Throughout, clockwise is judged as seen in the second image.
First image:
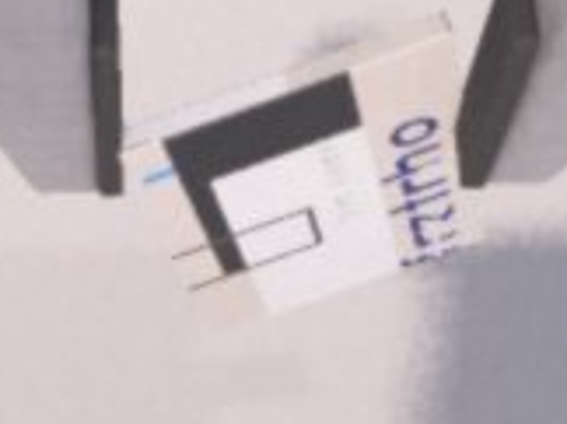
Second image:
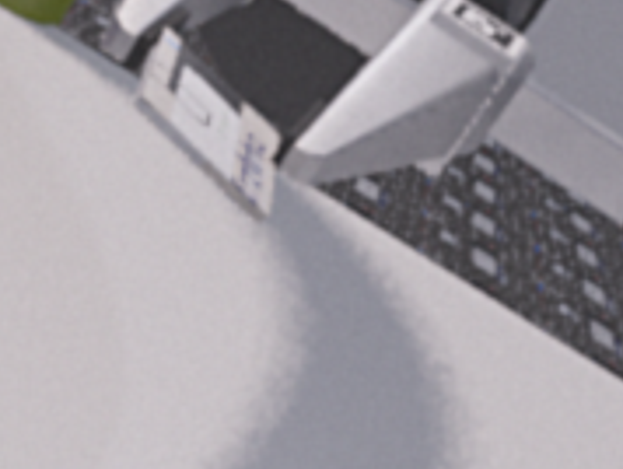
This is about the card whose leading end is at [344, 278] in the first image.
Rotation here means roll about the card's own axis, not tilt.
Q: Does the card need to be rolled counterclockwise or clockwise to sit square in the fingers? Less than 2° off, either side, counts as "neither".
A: counterclockwise

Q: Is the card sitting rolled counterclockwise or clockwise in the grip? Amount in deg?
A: clockwise, 14.4°

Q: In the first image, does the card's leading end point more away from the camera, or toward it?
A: away
